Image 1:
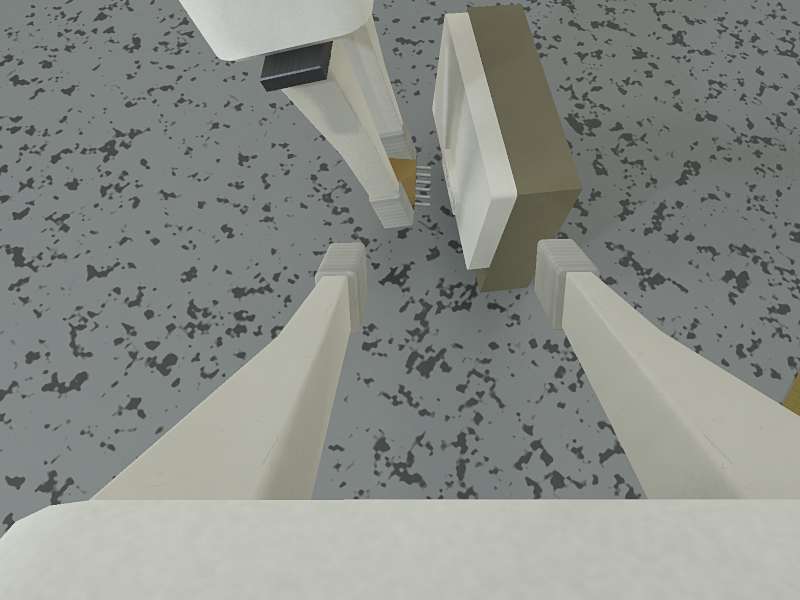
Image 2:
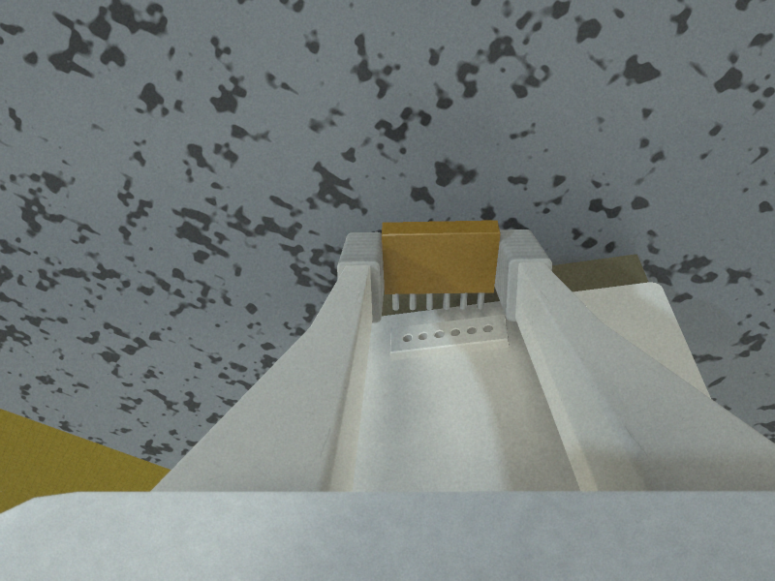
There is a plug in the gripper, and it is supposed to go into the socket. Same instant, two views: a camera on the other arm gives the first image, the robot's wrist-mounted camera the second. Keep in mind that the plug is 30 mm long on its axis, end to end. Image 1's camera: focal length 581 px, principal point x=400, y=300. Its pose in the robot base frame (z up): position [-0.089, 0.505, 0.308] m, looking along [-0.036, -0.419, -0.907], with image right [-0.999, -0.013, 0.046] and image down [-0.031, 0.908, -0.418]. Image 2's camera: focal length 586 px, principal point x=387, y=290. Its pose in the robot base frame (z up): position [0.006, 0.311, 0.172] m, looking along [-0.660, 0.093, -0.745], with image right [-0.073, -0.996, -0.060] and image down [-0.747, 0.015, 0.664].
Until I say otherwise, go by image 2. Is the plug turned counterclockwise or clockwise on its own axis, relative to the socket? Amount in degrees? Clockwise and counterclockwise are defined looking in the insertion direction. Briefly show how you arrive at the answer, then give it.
Across its leading end, its midline runs from x=393, y=308 to x=482, y=306
Matched to the socket, that would run from x=393, y=306 to x=482, y=308
So it's rolled about 2° counterclockwise
Answer: Counterclockwise, 2 degrees

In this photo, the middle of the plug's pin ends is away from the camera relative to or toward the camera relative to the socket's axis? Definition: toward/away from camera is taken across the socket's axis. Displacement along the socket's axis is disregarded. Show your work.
Image 2: leading end at x=437, y=307, socket at x=447, y=333
Image 1: leading end at x=430, y=186, socket at x=448, y=182
Let g be the gap along the axis, d the offset away from image 2's camera, and s the offset to the right in image 2
s ≈ -0.9 mm
In image 2 it looks 8.1 mm out along the axis: 0.71 g + 0.71 d = 8.1
In image 1 it looks 10.1 mm out along the axis: 0.98 g + 0.14 d + 0.14 s = 10.1
Solving: g = 10.3 mm, d = 1.1 mm
Answer: Away

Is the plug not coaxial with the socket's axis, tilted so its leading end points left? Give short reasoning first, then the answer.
Leading end at x=437, y=307
20 mm back along its center line: x=439, y=255
If it were straight, that would be at x=425, y=256
The difference has a component of 13.7 px right
At about 3.58 px/mm, that's 13.7 / 3.58 = 3.8 mm
Its rear end leans asin(3.8 / 20) = 11° that way, so its leading end points left
Answer: Yes
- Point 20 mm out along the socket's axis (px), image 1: x=412, y=185
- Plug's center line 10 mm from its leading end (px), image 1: x=412, y=185
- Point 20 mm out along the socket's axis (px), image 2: x=435, y=285
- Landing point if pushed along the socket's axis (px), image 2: x=443, y=331
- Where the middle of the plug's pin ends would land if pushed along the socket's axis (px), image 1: x=448, y=184
